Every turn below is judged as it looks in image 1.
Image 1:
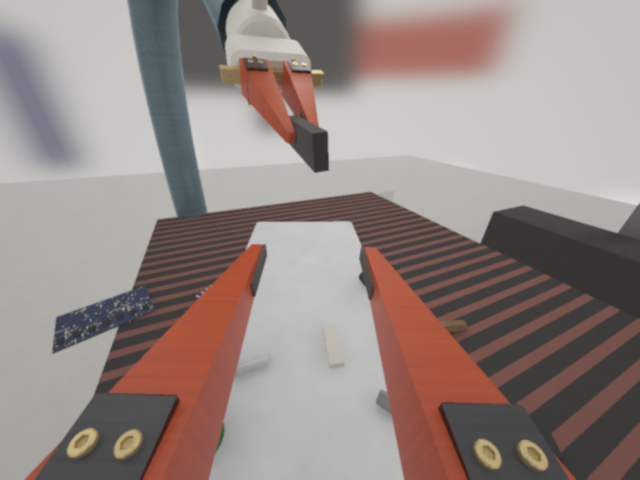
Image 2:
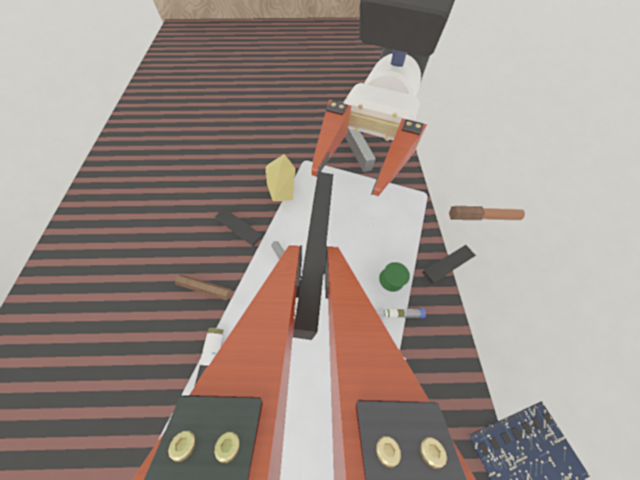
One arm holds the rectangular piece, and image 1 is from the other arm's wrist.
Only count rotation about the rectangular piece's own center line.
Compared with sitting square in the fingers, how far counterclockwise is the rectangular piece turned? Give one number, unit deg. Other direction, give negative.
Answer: 6
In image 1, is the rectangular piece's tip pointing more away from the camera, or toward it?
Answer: toward
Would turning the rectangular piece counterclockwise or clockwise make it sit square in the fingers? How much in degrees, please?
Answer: clockwise, 6°
